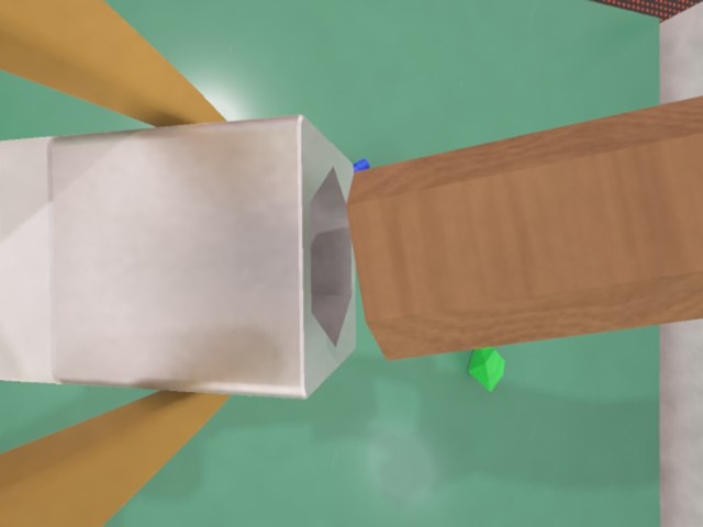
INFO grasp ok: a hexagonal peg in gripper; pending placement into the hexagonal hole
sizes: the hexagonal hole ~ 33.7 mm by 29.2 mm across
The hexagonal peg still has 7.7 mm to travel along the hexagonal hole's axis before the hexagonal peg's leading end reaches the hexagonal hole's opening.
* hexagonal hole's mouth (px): [334, 257]
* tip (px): [370, 265]
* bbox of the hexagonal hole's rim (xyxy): [310, 169, 351, 344]
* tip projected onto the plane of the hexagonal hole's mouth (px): [326, 265]
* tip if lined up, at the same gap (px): [375, 256]

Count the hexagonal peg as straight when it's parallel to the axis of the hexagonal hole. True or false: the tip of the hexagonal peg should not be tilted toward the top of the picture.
False

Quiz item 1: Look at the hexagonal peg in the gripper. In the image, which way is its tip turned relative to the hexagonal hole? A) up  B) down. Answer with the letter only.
B

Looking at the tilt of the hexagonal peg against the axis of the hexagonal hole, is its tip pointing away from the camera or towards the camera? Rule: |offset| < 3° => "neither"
neither

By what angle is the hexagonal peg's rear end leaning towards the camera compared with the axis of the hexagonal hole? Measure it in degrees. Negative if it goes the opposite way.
-2

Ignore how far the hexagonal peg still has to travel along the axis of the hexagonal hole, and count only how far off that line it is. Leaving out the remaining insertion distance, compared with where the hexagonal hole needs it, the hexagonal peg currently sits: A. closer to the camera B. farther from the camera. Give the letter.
A

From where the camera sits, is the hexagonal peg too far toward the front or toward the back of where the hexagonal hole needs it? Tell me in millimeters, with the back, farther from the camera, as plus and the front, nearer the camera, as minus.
-5.7 mm
